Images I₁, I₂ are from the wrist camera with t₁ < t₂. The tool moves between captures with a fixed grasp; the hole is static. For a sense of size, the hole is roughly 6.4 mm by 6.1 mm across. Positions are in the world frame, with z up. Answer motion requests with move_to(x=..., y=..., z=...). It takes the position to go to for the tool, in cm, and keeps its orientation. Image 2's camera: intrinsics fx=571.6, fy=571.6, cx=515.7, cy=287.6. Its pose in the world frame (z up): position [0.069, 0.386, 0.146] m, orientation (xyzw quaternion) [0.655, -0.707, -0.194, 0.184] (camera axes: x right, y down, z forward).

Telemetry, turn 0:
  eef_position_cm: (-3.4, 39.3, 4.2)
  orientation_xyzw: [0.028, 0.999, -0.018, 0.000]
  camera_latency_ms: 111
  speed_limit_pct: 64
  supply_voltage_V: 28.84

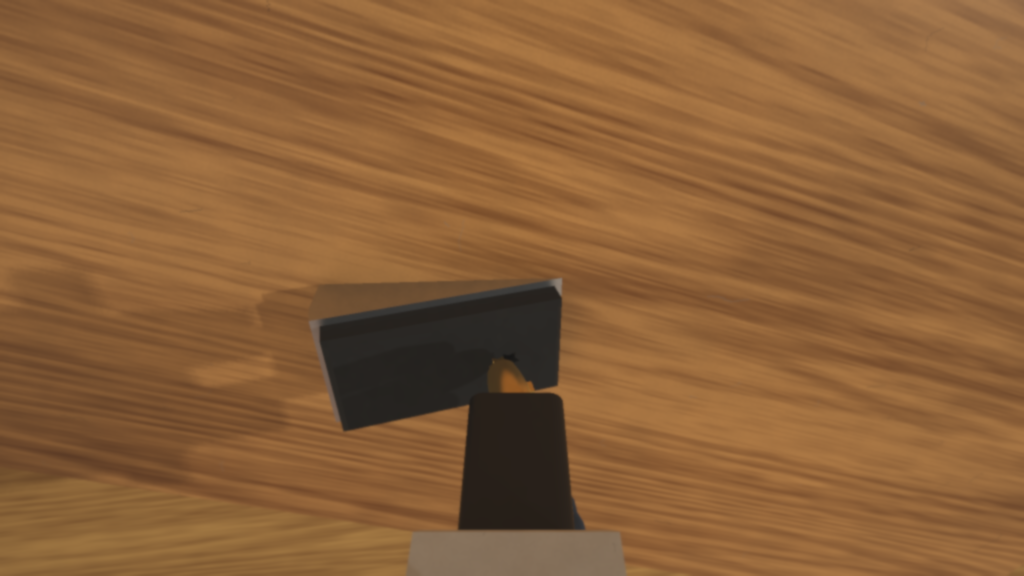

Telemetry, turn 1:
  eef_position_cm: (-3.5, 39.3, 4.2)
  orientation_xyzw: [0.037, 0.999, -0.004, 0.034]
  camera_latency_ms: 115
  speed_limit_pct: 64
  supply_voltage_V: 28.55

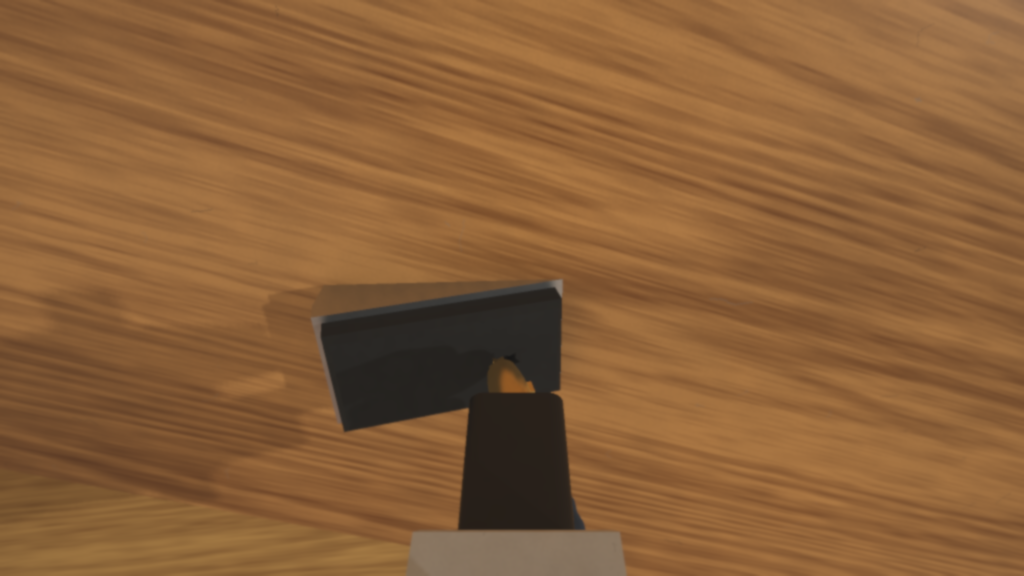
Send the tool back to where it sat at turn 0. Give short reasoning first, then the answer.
Now at (-3.5, 39.3, 4.2)
Move by (0.1, 0.0, 0.0)
x: -3.5 + 0.1 = -3.4
y: 39.3 + 0.0 = 39.3
z: 4.2 + 0.0 = 4.2
Answer: move_to(x=-3.4, y=39.3, z=4.2)
